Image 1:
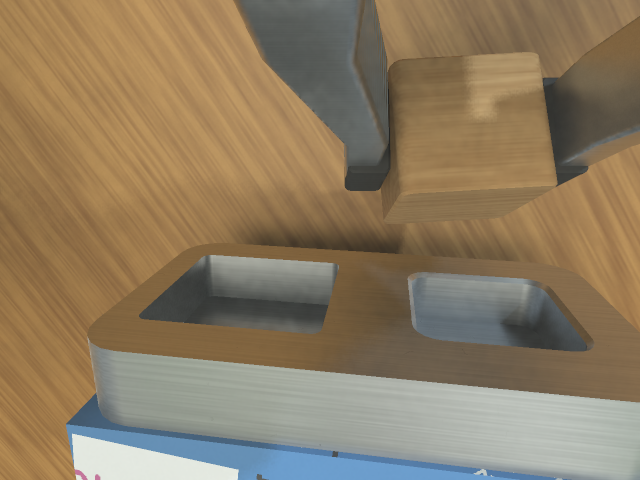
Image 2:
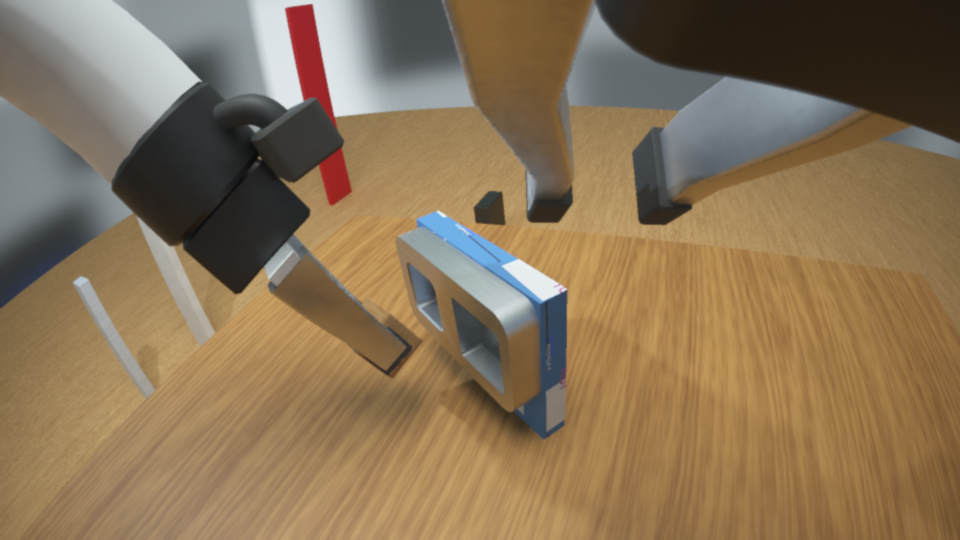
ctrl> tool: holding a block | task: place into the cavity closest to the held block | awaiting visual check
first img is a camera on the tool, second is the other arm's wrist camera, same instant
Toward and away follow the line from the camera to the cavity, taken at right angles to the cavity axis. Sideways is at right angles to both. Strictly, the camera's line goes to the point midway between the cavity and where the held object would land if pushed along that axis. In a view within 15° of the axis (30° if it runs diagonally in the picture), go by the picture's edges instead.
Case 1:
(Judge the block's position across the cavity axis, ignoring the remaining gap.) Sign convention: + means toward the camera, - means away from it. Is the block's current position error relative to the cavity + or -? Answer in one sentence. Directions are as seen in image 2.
The error is +.
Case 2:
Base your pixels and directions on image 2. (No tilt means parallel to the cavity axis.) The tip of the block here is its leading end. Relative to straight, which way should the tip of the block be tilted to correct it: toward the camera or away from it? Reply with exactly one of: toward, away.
away
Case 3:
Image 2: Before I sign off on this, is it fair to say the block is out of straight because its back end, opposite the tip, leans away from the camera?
Yes
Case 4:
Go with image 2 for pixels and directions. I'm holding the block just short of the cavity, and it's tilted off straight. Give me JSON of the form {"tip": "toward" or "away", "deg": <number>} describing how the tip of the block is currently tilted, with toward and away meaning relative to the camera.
{"tip": "toward", "deg": 10}
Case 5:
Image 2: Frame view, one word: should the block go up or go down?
up
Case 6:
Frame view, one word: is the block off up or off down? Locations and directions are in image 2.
down
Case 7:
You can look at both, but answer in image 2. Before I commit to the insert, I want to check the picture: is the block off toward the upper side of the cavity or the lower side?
It's off toward the lower side in the picture.
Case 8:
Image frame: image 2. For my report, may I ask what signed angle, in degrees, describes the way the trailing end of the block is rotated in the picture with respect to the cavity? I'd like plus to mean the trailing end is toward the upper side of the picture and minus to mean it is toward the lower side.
-26°
